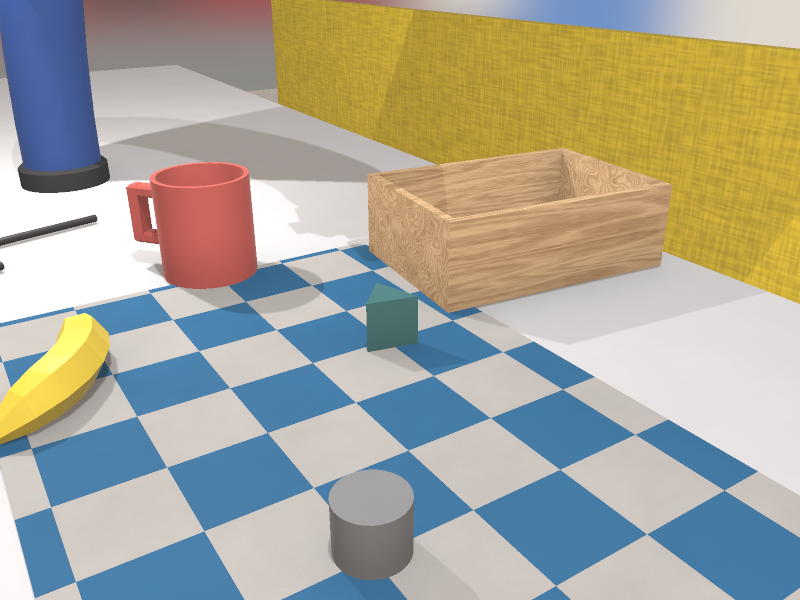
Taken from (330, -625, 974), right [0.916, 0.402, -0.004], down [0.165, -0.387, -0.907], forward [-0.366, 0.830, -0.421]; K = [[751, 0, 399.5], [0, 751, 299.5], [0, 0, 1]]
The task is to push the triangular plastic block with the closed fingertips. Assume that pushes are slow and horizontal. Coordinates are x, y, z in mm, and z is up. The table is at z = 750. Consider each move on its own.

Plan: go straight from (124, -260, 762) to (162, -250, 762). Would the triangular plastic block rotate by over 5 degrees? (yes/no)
yes

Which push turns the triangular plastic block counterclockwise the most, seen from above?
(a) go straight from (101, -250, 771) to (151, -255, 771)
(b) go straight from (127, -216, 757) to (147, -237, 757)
(a)

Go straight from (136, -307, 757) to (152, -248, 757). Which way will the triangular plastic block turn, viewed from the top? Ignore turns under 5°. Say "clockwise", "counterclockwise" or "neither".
neither

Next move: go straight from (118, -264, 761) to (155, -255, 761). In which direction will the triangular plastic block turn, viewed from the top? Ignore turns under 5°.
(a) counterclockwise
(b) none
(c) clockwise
a
